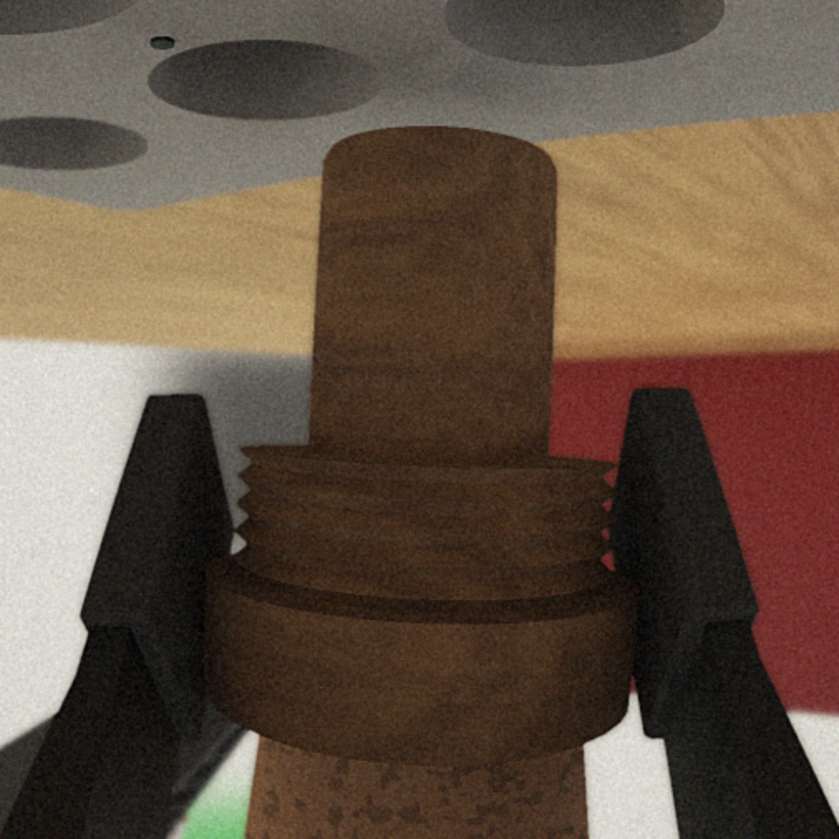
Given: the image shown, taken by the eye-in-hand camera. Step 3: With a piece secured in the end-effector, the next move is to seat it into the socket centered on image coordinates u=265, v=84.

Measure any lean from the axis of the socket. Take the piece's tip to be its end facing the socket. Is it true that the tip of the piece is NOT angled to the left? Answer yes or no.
yes
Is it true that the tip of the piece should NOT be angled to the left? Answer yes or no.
no
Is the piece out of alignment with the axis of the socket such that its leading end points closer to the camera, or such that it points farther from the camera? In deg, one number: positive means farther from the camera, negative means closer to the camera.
0.0
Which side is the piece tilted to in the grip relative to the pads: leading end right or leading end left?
right
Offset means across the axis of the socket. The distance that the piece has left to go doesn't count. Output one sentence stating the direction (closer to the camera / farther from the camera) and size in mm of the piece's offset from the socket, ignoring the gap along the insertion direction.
The piece is 1.5 mm closer to the camera.
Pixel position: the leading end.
(440, 159)
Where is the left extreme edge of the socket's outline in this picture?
(150, 89)
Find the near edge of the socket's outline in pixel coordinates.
(253, 39)
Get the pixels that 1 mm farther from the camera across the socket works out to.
3.8
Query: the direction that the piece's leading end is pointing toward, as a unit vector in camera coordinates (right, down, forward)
[0.04, -1.00, 0.01]
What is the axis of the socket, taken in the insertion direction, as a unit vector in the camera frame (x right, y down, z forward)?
[-0.01, -1.00, 0.01]
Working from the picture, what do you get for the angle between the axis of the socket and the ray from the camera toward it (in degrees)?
69.8
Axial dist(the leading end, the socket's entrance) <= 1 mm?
no
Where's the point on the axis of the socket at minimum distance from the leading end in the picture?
(263, 165)
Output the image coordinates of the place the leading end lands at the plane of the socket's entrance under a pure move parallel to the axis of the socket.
(438, 78)
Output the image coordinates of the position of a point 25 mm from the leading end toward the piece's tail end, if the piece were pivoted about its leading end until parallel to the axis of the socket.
(444, 439)
